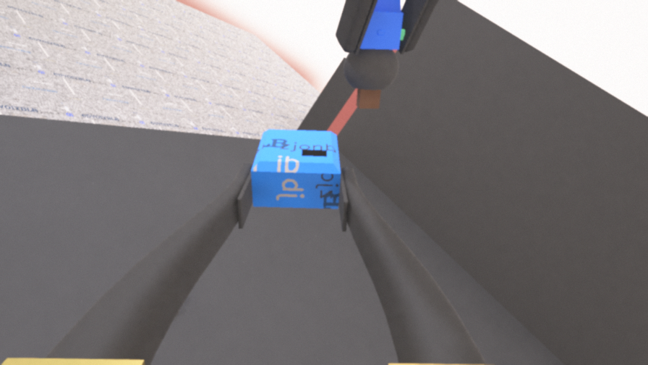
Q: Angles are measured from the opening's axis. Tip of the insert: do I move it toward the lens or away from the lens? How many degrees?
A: Away from the lens, 5°
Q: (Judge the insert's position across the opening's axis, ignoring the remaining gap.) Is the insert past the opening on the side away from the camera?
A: Yes
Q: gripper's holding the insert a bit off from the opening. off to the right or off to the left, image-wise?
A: to the right
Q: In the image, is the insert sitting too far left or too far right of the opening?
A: Right
